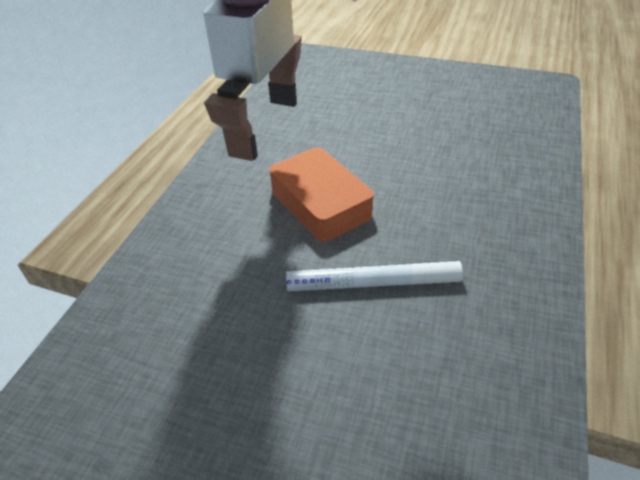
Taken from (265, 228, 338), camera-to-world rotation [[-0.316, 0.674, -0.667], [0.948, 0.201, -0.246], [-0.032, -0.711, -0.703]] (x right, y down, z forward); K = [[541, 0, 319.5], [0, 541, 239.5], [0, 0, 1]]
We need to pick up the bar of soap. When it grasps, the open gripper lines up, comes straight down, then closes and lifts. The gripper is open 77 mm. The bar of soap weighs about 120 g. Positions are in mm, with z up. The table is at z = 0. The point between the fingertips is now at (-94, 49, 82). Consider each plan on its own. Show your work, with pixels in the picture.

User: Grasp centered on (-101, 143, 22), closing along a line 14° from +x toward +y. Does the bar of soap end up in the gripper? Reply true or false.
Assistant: Open fingertips: (369, 225) and (370, 170)
Their height above the table: 22 mm
Way in: clear.
The fingers overlap it by 5 mm from their tips.
They meet a corner or a slope.
That's too steep for friction to hold.
Answer: false

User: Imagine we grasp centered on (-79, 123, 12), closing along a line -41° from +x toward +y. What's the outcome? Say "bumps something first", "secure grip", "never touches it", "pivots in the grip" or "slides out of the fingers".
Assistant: Open fingertips: (305, 232) and (377, 201)
Their height above the table: 12 mm
Way in: clear.
The fingers overlap it by 16 mm from their tips.
Width at the pads: 59 mm
Once gripped, the pads press on it head-on.
Weight: about 120 g
Center of mass: (320, 192), 39 mm horizontally from the middle of where it's gripped
The pads can hold that.
Answer: secure grip

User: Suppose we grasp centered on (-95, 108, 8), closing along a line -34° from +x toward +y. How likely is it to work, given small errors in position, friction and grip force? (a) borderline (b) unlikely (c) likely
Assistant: Open fingertips: (298, 223) and (363, 188)
Their height above the table: 8 mm
Way in: clear.
The fingers overlap it by 20 mm from their tips.
Width at the pads: 60 mm
Once gripped, the pads press on it head-on.
Weight: about 120 g
Center of mass: (320, 192), 16 mm horizontally from the middle of where it's gripped
The pads can hold that.
Answer: c

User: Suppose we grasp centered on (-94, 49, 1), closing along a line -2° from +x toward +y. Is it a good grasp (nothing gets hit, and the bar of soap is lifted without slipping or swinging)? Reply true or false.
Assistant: Open fingertips: (256, 226) and (288, 176)
Their height above the table: 1 mm
Way in: a finger hits the bar of soap at (297, 157).
Answer: false

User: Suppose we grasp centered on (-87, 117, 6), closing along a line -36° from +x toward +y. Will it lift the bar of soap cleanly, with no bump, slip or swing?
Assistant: Open fingertips: (303, 231) and (370, 197)
Their height above the table: 6 mm
Way in: clear.
The fingers overlap it by 21 mm from their tips.
Width at the pads: 59 mm
Once gripped, the pads press on it head-on.
Weight: about 120 g
Center of mass: (320, 192), 28 mm horizontally from the middle of where it's gripped
The pads can hold that.
Answer: Yes

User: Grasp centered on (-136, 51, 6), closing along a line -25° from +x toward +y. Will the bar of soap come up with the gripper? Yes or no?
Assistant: Open fingertips: (262, 188) and (316, 153)
Their height above the table: 6 mm
Way in: clear.
The fingers overlap it by 21 mm from their tips.
They meet a corner or a slope.
That's too steep for friction to hold.
Answer: No
